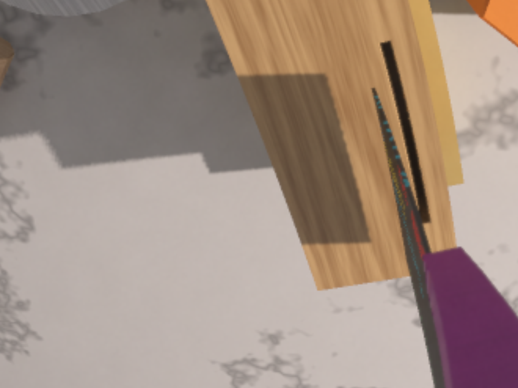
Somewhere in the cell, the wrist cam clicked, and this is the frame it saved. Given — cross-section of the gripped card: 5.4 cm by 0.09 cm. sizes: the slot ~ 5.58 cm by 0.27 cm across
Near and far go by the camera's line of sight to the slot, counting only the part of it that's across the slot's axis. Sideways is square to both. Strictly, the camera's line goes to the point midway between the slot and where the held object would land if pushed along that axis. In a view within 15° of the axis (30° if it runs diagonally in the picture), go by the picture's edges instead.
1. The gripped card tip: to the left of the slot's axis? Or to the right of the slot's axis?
Left
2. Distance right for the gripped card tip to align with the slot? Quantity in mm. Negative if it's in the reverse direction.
5.9
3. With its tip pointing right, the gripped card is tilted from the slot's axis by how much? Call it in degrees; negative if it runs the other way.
-5.3
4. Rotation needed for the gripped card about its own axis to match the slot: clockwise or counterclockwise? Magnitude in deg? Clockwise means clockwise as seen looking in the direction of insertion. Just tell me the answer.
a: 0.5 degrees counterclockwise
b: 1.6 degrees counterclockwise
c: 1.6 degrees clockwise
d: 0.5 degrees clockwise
b
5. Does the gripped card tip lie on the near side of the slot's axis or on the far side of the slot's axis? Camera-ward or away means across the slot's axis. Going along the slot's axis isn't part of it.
Far side
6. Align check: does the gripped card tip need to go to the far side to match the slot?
No
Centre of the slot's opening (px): (409, 140)
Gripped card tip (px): (393, 181)
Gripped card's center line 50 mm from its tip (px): (431, 323)
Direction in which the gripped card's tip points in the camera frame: [0.11, -0.67, 0.73]
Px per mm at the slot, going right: 3.8
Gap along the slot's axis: 8.1 mm
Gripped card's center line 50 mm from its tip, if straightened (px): (408, 325)
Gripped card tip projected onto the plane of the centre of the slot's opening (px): (391, 164)
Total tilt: 5.3 degrees
